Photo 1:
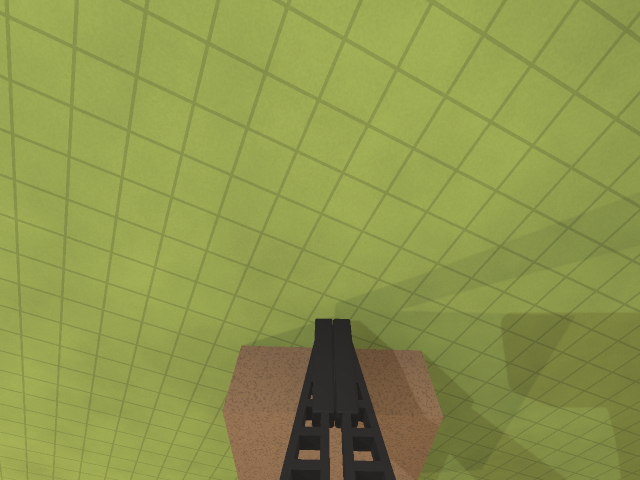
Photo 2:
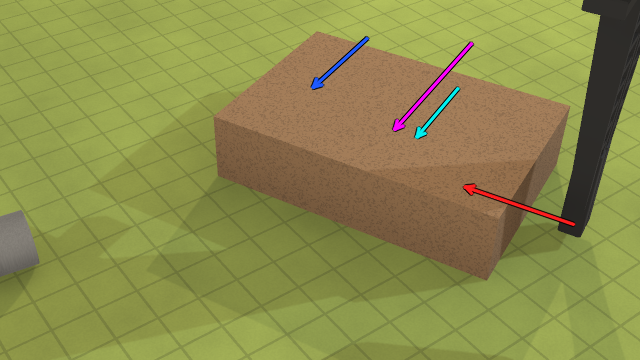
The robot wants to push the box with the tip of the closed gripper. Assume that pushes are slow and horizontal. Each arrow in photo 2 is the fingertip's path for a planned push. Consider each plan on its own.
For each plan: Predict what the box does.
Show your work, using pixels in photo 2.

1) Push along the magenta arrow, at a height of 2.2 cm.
Center of mass: [392, 141]
Path: [471, 43] to [394, 129]
The line of the push goes through the center of mass.
That leaves almost no lever to turn it.
Answer: It slides along with almost no turn.

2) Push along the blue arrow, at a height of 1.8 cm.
Center of mass: [392, 141]
Path: [367, 38] to [313, 87]
Looking along the push, its line passes 5.3 cm right of the center of mass.
Pushing on the right turns it counterclockwise.
Answer: It slides, and turns counterclockwise by about 20° (seen from above).
